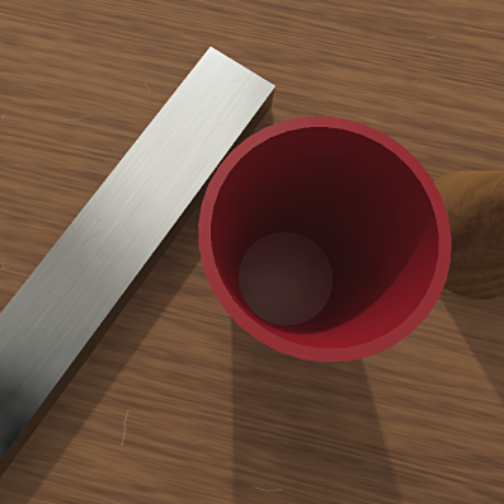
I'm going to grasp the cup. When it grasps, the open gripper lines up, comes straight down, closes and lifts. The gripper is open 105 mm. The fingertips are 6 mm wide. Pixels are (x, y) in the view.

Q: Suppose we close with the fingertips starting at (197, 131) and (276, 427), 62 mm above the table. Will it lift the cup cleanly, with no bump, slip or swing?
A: No.
